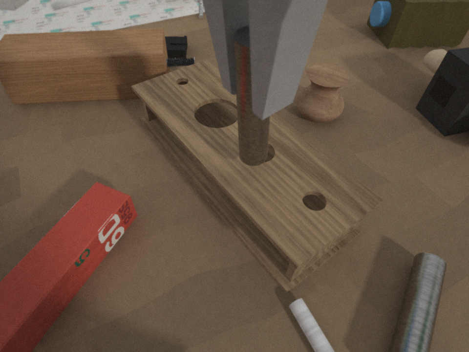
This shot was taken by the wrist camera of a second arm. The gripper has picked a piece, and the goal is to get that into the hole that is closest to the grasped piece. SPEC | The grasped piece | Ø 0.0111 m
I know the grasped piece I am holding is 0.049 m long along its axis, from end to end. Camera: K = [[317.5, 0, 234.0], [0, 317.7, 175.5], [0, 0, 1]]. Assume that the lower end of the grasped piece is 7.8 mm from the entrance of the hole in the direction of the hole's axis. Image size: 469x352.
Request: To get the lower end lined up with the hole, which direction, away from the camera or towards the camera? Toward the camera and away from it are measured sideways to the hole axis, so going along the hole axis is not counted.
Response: Away
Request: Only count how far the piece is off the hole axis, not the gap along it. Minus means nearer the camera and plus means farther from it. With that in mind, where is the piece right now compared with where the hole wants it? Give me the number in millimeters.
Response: -10 mm
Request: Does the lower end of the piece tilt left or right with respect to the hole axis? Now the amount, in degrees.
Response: Right, 3.6°
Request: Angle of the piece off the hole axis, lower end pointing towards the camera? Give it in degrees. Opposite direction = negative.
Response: -4.3
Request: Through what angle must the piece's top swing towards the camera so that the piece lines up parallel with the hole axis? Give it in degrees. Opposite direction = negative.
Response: -4.3
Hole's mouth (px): (260, 151)
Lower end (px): (253, 154)
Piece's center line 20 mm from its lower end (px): (253, 116)
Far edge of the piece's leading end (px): (254, 144)
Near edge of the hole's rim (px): (258, 162)
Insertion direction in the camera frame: [-0.03, 0.65, 0.76]
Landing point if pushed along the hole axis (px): (252, 168)
